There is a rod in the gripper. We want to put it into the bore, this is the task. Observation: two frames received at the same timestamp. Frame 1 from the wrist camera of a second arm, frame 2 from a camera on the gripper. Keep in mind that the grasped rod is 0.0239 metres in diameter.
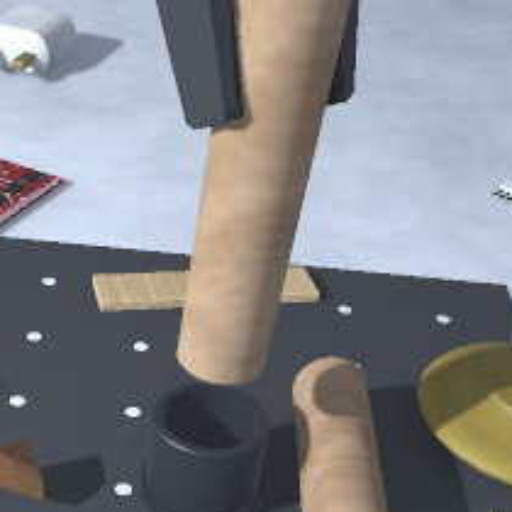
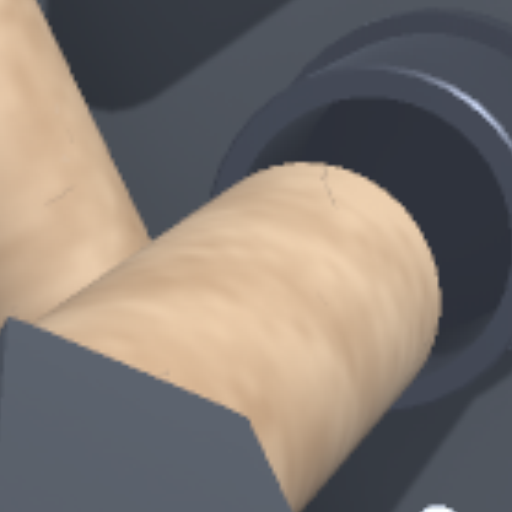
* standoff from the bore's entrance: 17.5 mm
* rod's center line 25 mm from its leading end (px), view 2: x=222, y=375
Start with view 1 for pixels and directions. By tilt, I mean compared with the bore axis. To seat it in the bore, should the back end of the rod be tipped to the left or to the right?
left
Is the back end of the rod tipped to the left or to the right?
right
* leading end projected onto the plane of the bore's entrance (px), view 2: x=366, y=248
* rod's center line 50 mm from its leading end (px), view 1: x=255, y=178
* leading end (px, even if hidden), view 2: x=316, y=291
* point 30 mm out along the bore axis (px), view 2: x=278, y=322
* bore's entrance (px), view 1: x=210, y=417
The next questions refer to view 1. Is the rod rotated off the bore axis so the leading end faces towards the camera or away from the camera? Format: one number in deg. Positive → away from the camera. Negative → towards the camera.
-1.4
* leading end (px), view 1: x=219, y=364
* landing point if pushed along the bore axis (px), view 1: x=211, y=416
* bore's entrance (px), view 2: x=368, y=245
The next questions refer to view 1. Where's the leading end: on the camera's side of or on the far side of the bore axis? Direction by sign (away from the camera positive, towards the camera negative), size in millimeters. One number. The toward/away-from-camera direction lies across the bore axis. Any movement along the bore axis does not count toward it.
0.2
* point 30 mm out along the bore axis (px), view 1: x=224, y=324
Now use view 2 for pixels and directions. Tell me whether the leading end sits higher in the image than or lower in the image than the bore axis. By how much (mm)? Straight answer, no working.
lower, 0.3 mm
